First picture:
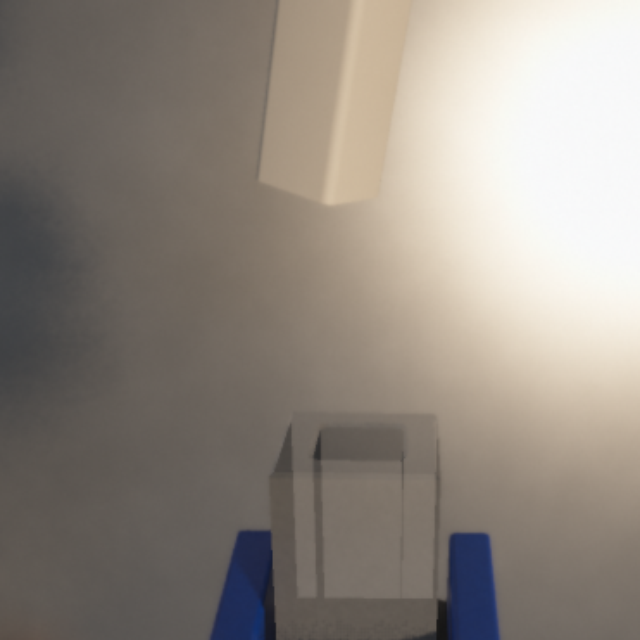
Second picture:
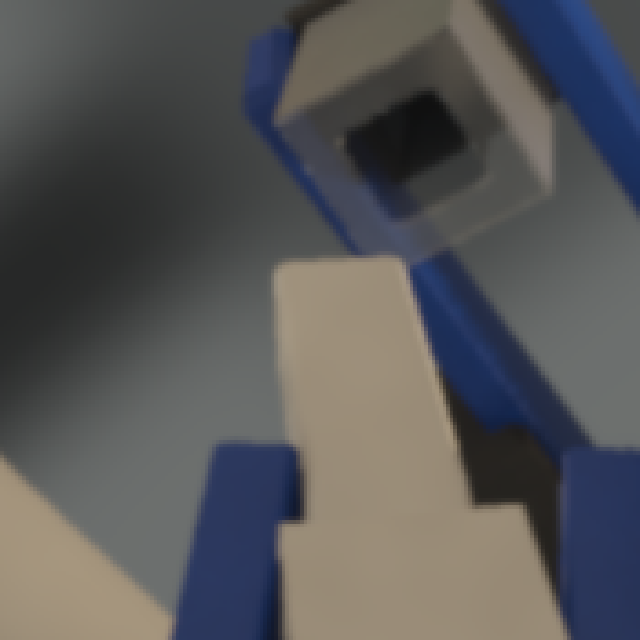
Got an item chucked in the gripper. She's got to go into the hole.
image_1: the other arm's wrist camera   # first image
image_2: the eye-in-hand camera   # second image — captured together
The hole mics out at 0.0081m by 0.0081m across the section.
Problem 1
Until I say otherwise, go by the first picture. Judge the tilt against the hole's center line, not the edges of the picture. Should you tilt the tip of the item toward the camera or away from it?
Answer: toward

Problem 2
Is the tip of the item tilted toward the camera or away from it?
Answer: away

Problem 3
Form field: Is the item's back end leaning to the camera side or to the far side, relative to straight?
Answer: The back end leans 5° to the camera side.

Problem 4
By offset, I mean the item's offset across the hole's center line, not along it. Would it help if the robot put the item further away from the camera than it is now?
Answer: No

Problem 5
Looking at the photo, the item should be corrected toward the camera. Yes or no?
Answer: Yes

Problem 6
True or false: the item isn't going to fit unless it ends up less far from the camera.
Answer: True

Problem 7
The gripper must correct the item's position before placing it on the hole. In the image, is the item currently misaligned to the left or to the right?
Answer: To the left

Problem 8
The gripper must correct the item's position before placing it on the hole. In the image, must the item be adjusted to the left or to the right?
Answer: To the right

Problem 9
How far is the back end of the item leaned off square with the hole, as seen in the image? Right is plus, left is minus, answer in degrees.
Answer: 10°

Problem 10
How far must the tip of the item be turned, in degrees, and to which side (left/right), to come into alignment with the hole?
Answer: 10 degrees, right
